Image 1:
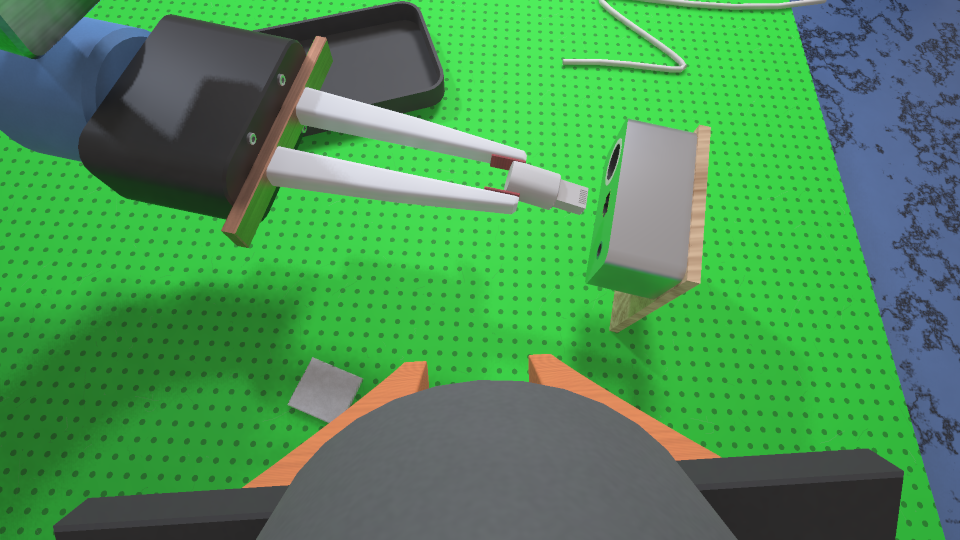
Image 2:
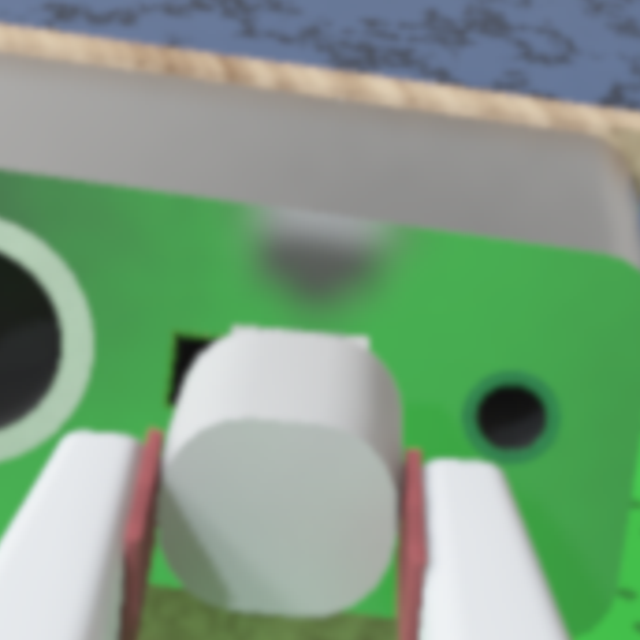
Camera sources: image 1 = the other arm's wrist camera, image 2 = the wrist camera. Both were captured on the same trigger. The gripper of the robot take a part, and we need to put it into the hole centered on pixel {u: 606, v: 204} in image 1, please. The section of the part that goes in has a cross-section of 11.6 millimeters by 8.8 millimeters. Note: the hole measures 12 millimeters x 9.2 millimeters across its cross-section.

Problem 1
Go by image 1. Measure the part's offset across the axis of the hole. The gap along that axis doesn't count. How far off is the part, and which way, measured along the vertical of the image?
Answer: 1.2 mm toward the bottom

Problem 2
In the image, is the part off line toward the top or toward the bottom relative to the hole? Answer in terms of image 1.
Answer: Toward the bottom

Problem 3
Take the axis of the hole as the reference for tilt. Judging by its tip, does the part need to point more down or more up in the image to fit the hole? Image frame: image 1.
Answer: up

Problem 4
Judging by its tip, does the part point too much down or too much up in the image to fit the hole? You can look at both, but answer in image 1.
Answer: down

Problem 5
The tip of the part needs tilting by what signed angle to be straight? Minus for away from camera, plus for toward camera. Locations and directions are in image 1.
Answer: +9°

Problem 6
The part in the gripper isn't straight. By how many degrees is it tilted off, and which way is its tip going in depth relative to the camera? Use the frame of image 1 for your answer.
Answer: 9°, tip away from the camera

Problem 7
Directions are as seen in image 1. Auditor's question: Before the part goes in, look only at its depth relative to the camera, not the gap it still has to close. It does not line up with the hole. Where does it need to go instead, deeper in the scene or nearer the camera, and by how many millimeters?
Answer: Deeper in the scene, 9.2 mm

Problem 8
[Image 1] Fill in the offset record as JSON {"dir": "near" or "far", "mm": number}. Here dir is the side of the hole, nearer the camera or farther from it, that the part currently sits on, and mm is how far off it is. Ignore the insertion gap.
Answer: {"dir": "near", "mm": 9.2}
